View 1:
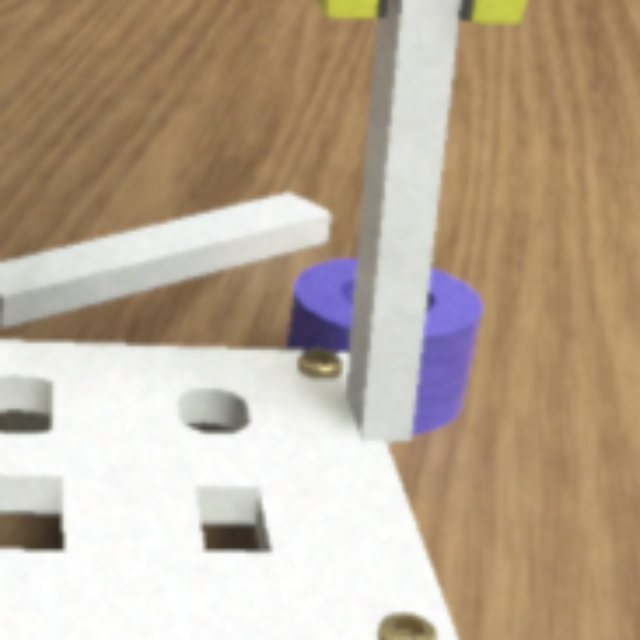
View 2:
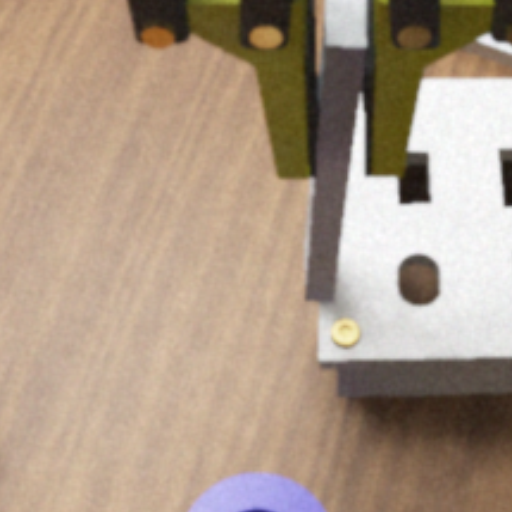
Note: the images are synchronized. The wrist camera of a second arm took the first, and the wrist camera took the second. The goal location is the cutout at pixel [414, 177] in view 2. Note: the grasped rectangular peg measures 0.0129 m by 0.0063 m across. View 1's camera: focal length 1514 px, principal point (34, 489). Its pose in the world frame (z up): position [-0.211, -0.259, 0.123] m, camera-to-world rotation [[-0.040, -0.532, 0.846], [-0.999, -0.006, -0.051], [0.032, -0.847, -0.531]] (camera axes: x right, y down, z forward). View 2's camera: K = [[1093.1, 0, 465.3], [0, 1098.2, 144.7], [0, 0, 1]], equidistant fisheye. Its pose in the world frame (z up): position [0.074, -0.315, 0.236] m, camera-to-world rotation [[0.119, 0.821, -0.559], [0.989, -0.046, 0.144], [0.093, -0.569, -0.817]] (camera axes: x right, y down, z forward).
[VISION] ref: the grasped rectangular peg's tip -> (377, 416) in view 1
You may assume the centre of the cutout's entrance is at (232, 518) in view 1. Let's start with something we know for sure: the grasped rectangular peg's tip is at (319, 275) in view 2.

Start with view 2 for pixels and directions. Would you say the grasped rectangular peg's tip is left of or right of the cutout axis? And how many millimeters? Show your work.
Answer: Tip at (319, 275), cutout at (414, 177)
Gap along the axis ≈ 0.5 mm
Pushed straight in, it lands at (319, 276)
Its miss has a component of 91.7 px left
Scale that way ≈ 4.5 px/mm
Offset = 91.7 / 4.5 = 20.4 mm
So: 20.4 mm left
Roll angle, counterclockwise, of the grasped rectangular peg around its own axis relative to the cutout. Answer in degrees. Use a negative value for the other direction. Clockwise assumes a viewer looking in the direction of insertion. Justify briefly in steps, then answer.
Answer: Across its tip, its midline runs from (304, 275) to (333, 276)
Matched to the cutout, that would run from (304, 275) to (333, 276)
So it's rolled about 0°
So: 0
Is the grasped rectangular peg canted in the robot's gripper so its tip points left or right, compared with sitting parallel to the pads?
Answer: Left
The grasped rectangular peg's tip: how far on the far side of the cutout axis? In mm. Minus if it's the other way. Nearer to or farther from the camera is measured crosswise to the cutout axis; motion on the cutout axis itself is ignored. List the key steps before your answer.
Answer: View 2: tip at (319, 275), cutout at (414, 177)
View 1: tip at (377, 416), cutout at (232, 518)
Let g be the gap along the axis, d the offset away from view 2's camera, and s the offset to the right in view 2
s ≈ -20.4 mm
In view 2 it looks -22.9 mm out along the axis: 0.55 g + 0.83 d + 0.06 s = -22.9
In view 1 it looks 15.7 mm out along the axis: 0.84 g - 0.53 d - 0.06 s = 15.7
Solving: g = 0.5 mm, d = -26.5 mm
So: -26.5
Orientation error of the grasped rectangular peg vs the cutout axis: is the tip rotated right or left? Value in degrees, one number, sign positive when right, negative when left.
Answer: -4
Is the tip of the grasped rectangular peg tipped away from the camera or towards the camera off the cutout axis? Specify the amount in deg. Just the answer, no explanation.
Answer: 1 degree towards
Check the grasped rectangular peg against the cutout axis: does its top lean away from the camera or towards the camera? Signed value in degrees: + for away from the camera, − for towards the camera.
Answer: 1
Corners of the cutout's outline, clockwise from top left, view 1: (193, 484), (259, 486), (274, 554), (203, 552)
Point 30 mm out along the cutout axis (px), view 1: (260, 285)
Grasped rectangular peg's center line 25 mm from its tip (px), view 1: (394, 241)
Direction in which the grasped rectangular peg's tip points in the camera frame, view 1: [0.04, 0.84, 0.55]
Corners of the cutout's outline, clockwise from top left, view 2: (395, 151), (430, 151), (433, 204), (397, 205)
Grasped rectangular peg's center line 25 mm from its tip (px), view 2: (325, 213)
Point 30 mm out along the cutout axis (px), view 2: (421, 98)
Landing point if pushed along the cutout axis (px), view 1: (376, 419)
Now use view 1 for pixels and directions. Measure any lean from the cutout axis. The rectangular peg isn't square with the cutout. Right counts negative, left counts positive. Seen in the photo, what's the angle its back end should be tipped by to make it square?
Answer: -4°
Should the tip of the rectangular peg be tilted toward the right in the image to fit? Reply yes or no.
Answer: no
